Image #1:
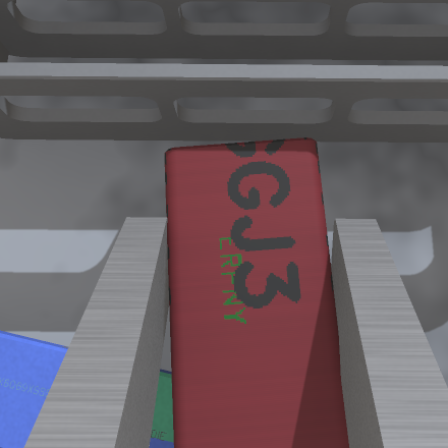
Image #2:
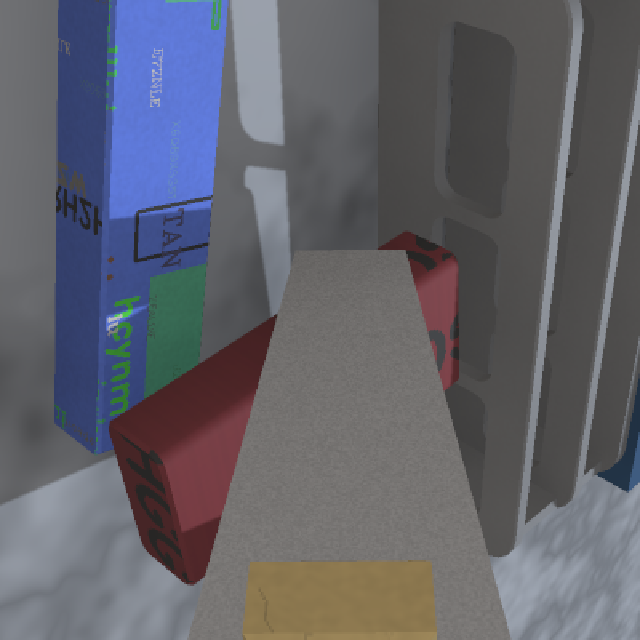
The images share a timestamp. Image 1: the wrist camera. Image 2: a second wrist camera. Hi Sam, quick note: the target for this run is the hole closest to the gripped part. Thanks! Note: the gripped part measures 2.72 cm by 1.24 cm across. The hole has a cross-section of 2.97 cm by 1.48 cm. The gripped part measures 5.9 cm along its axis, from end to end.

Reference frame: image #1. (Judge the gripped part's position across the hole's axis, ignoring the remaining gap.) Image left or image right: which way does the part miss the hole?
Image left
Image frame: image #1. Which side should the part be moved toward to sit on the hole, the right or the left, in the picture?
right
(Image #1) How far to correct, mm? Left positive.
-2.5 mm
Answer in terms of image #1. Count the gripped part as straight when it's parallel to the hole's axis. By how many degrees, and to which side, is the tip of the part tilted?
5° to the left
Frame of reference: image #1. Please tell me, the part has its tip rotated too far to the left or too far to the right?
Too far to the left.
